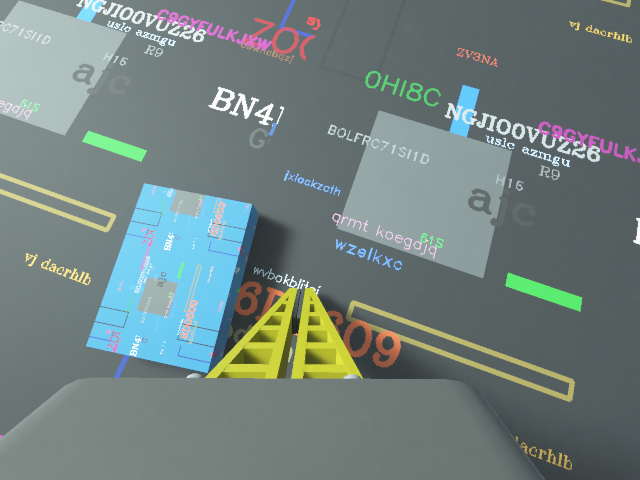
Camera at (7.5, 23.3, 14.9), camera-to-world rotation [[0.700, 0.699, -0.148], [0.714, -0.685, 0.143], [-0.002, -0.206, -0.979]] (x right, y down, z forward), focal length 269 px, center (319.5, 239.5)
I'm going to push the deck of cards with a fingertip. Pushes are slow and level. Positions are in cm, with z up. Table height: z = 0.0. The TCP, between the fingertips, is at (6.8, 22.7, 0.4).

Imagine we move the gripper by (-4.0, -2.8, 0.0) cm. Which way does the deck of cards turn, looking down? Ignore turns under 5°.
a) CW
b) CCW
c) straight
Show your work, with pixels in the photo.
The push goes from (301, 295) to (212, 278).
In the photo, it goes mostly left.
The center of mass is at (182, 272).
The push's line passes through the center of mass.
Pushing left, through the center of mass, slides it with almost no turn.
Answer: c
